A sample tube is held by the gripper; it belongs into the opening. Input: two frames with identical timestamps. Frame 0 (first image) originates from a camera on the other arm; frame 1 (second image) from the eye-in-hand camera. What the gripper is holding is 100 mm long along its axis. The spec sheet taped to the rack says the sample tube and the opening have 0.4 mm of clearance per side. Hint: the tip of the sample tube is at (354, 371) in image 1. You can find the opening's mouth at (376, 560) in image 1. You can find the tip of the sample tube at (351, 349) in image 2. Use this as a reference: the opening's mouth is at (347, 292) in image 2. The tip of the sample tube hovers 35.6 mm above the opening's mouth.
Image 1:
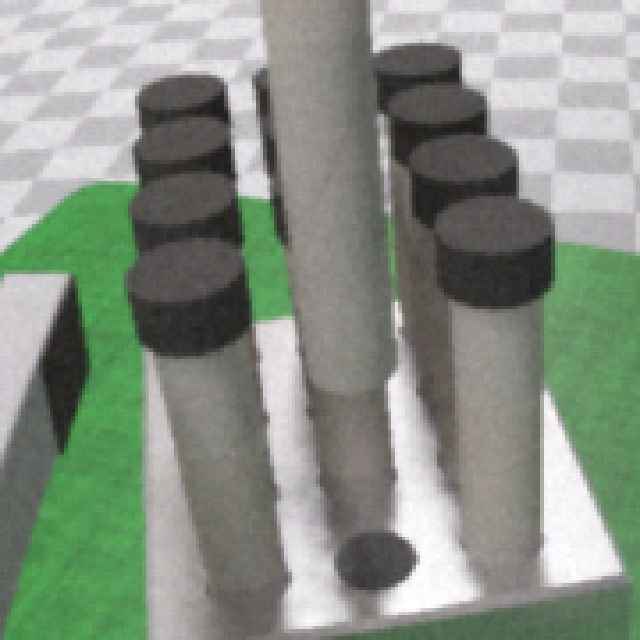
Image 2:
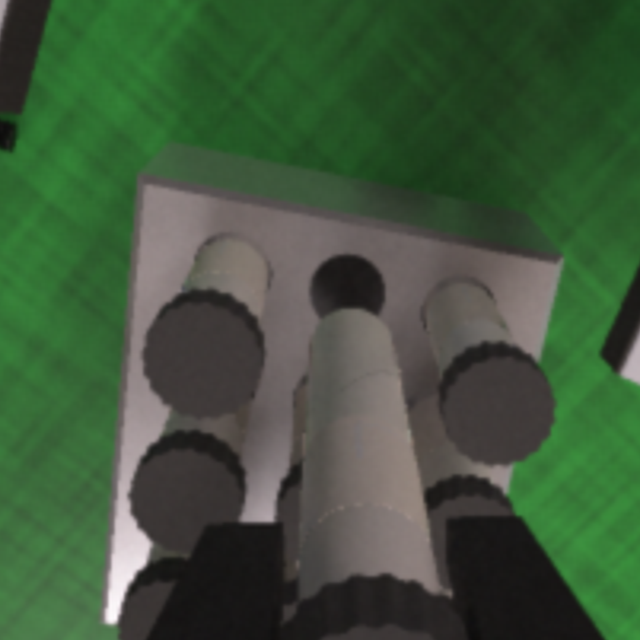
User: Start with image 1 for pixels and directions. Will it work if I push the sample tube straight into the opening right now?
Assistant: Yes. It's lined up and straight, so slide it straight in.
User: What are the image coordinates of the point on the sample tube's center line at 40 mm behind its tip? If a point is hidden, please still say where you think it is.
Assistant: (324, 97)
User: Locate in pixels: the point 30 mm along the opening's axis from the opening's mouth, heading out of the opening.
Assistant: (358, 404)
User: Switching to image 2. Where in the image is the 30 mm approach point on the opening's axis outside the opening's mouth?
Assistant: (350, 338)
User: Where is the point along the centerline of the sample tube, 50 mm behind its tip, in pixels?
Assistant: (360, 471)
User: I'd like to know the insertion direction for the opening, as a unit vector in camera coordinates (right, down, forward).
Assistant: [-0.08, -0.46, 0.88]
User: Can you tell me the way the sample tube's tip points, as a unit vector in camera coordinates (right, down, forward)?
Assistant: [-0.08, -0.46, 0.89]
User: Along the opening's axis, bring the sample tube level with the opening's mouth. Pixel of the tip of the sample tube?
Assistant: (347, 293)
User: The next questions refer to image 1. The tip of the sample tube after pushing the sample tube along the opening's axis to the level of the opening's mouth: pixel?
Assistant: (376, 559)
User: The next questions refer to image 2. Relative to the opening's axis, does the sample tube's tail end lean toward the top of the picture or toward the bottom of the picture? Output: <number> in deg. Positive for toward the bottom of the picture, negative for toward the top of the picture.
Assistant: 0
